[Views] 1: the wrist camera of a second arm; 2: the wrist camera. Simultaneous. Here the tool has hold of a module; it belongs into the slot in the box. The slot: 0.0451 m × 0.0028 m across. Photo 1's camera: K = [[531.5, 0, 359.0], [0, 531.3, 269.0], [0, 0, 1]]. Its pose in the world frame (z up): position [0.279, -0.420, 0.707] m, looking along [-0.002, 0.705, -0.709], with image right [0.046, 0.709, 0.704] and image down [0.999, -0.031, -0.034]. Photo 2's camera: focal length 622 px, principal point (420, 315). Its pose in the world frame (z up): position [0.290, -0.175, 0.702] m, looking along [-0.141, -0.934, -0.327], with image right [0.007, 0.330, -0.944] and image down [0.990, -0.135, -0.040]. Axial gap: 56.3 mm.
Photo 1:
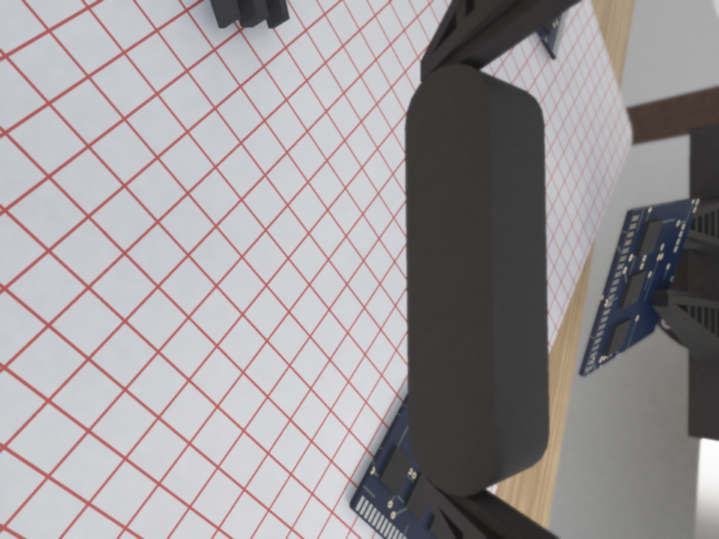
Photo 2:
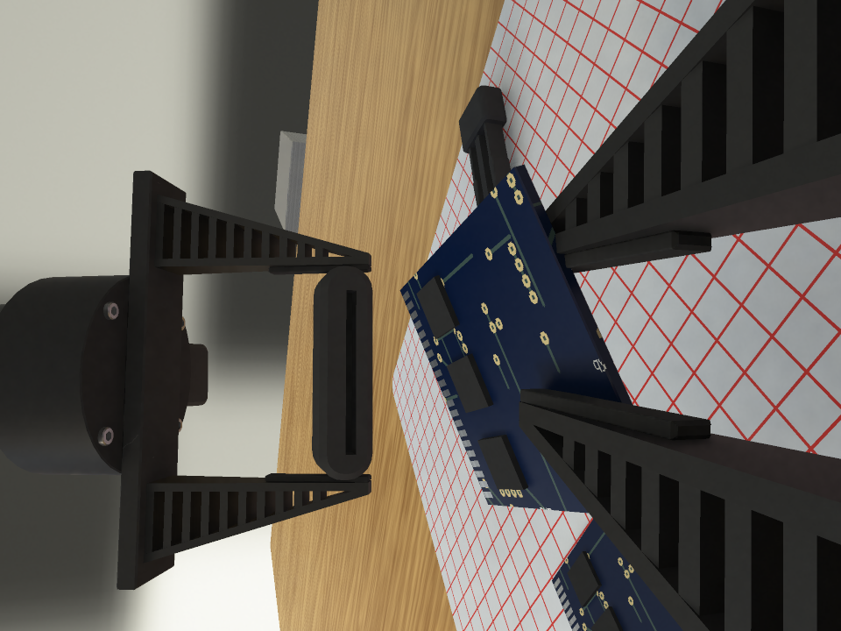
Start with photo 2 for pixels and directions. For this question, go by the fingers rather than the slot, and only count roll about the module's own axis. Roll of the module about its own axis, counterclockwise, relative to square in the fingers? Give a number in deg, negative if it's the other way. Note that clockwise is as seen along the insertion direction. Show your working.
Across its leading end, its midline runs from (403, 290) to (490, 501)
Square in the fingers, that would run from (439, 285) to (453, 511)
So it's rolled about 20° counterclockwise
So: +20
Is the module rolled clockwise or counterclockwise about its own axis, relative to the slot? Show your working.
Across its leading end, its midline runs from (403, 290) to (490, 501)
Matched to the slot, that would run from (439, 285) to (453, 511)
So it's rolled about 20° counterclockwise
So: counterclockwise
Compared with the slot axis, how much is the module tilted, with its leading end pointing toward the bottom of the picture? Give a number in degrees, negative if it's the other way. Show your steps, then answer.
Leading end at (446, 393)
50 mm back along its center line: (587, 337)
If it were straight, that would be at (590, 402)
The difference has a component of 64.7 px toward the top of the picture
At about 8.63 px/mm, that's 64.7 / 8.63 = 7.5 mm
Its rear end leans asin(7.5 / 50) = 9° that way, so its leading end points toward the bottom of the picture
So: +9
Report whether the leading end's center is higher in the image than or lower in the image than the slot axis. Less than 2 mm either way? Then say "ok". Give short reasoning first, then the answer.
Leading end at (446, 393), slot at (351, 371)
Gap along the axis ≈ 56.3 mm
Pushed straight in, it lands at (378, 389)
Its miss has a component of 18.1 px toward the bottom of the picture
Scale that way ≈ 3.64 px/mm
Offset = 18.1 / 3.64 = 5.0 mm
So: lower
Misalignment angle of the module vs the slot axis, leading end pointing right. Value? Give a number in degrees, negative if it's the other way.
0
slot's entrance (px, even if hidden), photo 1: (504, 278)
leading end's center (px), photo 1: (604, 297)
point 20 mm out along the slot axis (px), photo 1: (563, 277)
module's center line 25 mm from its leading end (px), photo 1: (641, 281)
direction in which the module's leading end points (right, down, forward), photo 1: [-0.72, 0.14, -0.68]
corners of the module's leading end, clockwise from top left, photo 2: (400, 291), (407, 289), (494, 499), (487, 503)
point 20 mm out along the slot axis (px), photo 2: (366, 370)
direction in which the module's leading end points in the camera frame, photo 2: [-0.29, 0.25, 0.92]
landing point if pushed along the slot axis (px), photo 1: (464, 308)
